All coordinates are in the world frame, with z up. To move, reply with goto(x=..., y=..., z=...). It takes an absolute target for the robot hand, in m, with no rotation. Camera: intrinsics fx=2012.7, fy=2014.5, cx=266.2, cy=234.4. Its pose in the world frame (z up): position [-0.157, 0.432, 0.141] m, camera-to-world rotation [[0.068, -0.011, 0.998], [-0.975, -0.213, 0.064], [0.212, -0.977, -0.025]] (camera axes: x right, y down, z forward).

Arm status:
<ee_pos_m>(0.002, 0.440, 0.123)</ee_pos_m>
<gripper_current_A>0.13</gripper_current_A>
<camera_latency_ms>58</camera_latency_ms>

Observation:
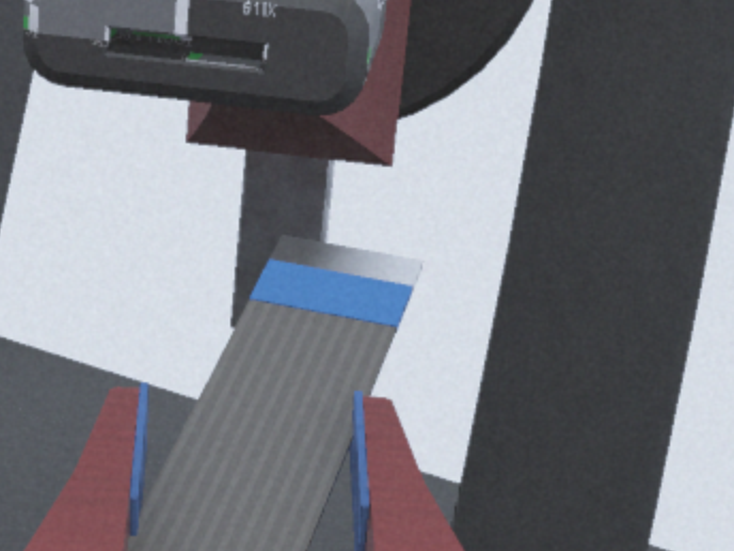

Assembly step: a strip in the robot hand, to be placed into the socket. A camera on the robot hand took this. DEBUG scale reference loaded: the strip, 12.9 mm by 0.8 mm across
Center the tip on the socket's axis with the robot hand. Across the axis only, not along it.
goto(x=-0.002, y=0.459, z=0.136)
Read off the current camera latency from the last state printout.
58 ms
